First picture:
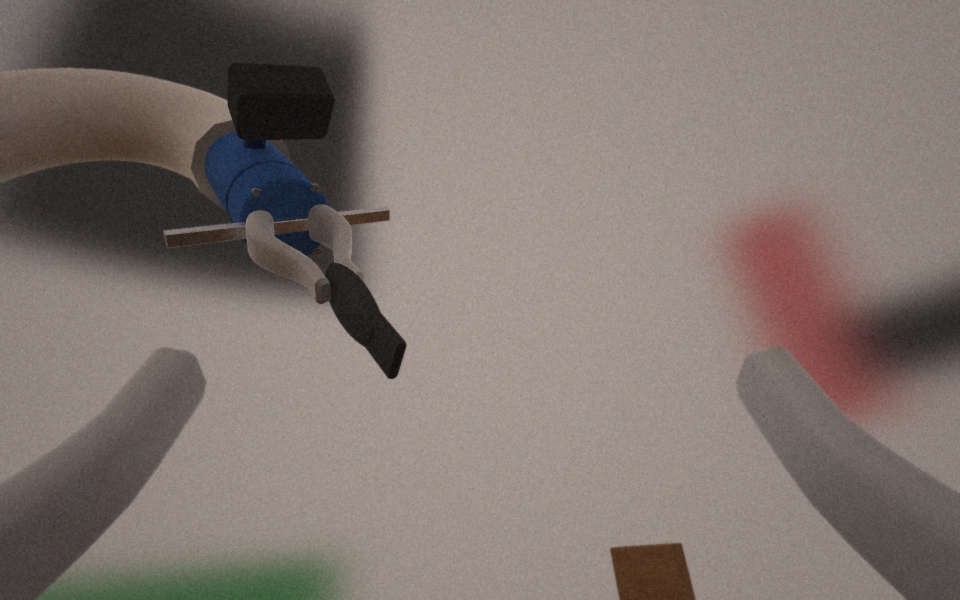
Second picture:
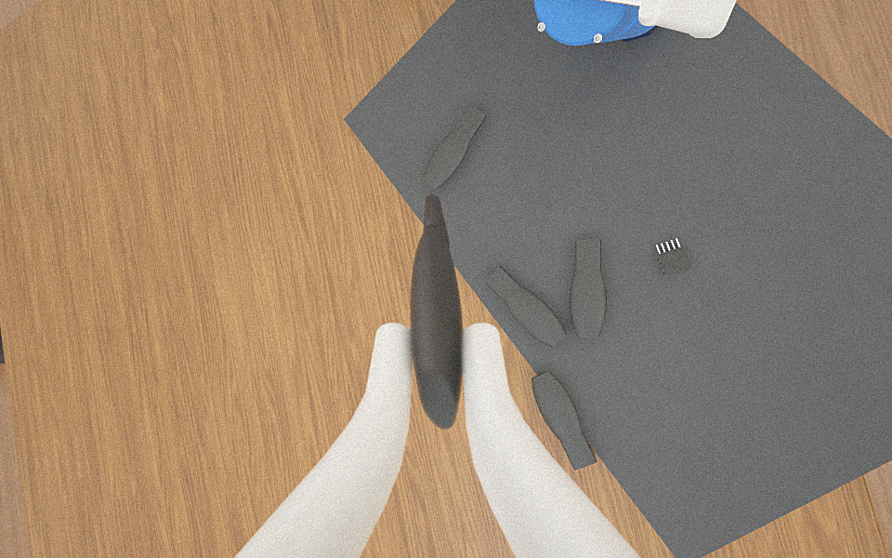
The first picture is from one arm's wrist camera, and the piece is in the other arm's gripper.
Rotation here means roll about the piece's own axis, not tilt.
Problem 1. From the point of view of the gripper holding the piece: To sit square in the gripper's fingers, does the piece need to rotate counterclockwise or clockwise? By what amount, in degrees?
12.6 degrees clockwise
